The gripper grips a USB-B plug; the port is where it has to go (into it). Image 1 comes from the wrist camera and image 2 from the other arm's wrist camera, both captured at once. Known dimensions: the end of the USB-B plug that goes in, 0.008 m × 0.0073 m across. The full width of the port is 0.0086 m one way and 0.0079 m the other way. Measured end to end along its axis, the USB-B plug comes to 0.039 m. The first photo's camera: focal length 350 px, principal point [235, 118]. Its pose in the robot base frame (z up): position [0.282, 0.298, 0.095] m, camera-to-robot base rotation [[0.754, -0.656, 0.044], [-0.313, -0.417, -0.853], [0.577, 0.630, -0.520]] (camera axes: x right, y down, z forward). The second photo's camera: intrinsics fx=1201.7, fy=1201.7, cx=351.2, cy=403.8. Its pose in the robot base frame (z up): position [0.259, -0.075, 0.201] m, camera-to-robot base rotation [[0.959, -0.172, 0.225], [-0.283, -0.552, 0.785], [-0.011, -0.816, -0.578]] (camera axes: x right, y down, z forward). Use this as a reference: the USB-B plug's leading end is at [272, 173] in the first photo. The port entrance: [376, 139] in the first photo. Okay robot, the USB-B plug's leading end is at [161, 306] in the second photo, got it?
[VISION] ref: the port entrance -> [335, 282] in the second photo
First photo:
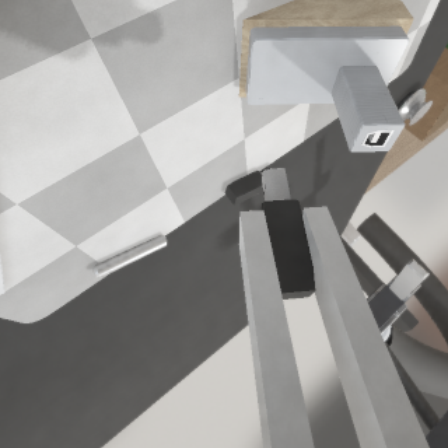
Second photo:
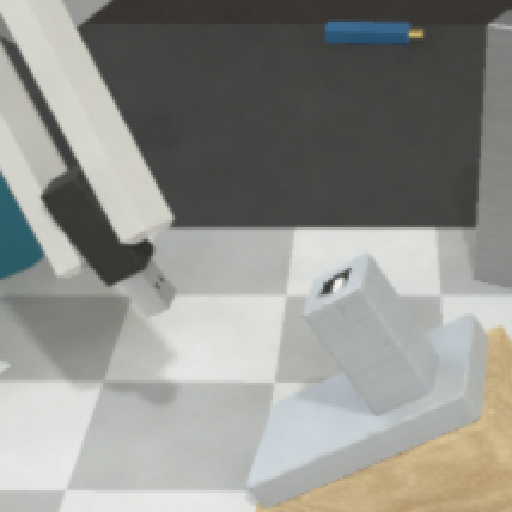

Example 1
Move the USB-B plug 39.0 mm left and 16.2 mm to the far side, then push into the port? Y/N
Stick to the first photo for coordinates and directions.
No. That move goes the wrong way. Swing the USB-B plug's tail end 3° to the near side, pivoting on its leading end. Shift the USB-B plug 39.0 mm right and 16.2 mm to the far side. Then slide it straight in.
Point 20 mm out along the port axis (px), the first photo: [395, 185]
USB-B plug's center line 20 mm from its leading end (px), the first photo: [282, 230]
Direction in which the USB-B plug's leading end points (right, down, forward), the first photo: [-0.09, -0.79, 0.61]
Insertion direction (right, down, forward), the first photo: [-0.05, -0.76, 0.65]
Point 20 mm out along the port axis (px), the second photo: [288, 214]
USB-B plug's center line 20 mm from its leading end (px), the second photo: [111, 242]
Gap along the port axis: 14.6 mm
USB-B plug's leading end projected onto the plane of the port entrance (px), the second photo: [196, 350]
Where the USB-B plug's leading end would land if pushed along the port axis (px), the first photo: [267, 140]
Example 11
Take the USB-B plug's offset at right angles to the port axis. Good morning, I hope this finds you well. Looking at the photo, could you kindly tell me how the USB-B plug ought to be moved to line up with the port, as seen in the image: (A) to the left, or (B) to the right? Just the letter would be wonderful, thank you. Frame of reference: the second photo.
B
